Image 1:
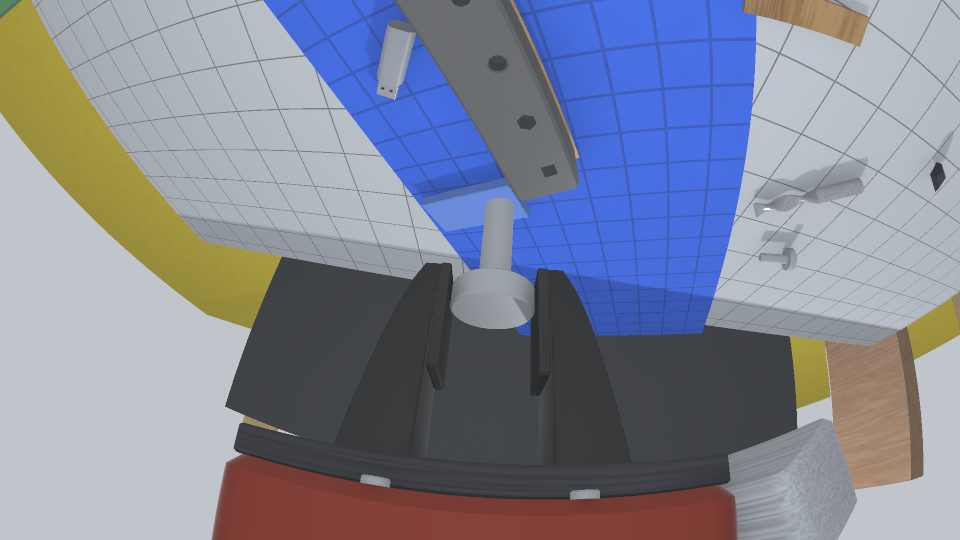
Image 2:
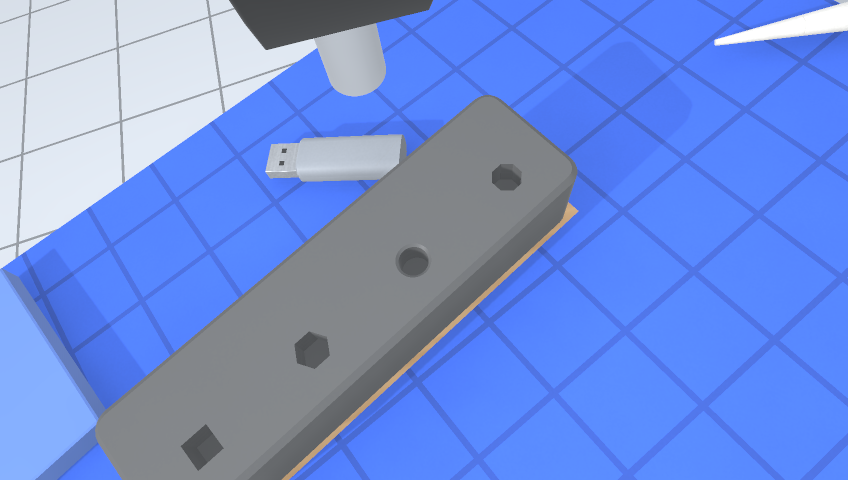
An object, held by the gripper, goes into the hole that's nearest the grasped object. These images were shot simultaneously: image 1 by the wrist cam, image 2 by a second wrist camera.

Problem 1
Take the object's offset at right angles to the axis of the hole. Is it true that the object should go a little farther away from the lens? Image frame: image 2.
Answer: Yes

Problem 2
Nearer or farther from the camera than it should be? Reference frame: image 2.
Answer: nearer

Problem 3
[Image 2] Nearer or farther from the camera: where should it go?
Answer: farther
